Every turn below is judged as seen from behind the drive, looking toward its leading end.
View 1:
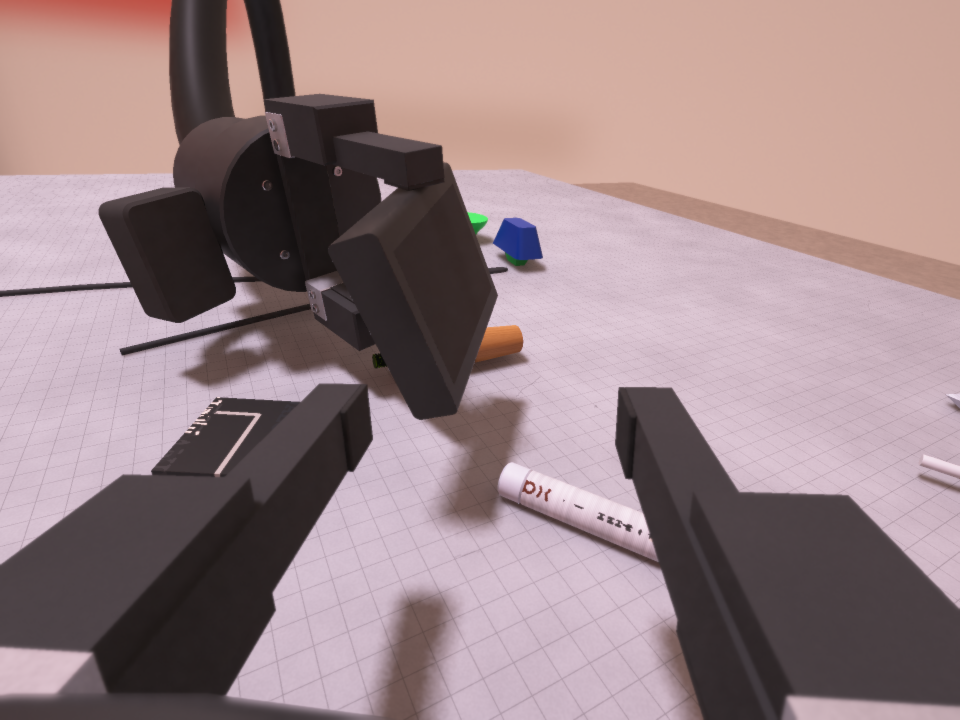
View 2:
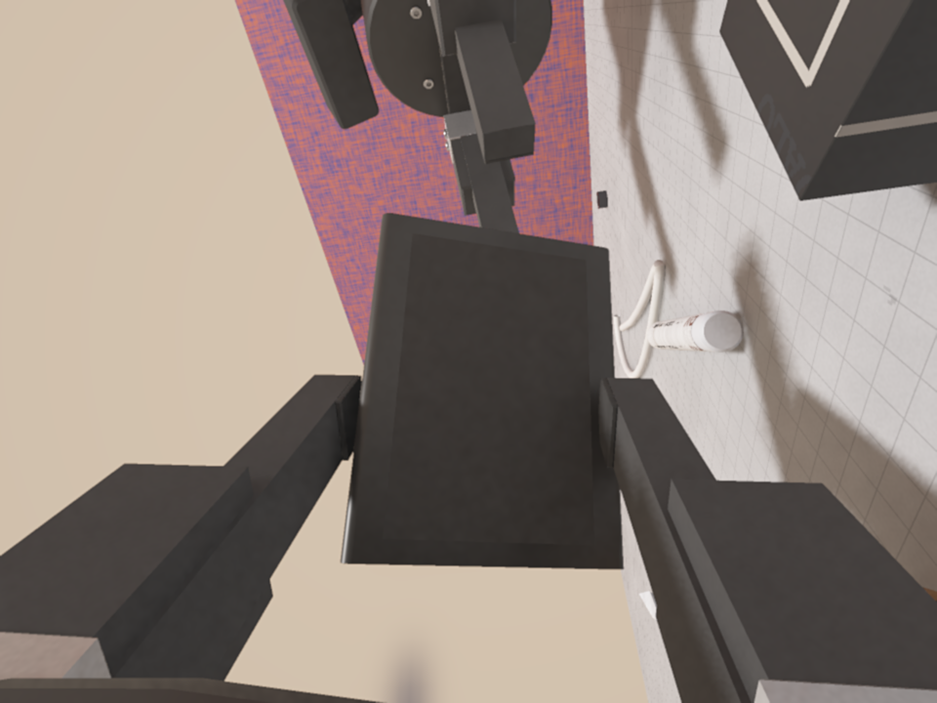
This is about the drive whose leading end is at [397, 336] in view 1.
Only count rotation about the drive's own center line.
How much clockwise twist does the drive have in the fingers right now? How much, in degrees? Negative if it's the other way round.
18

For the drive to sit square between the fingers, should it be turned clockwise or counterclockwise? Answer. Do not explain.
Counterclockwise
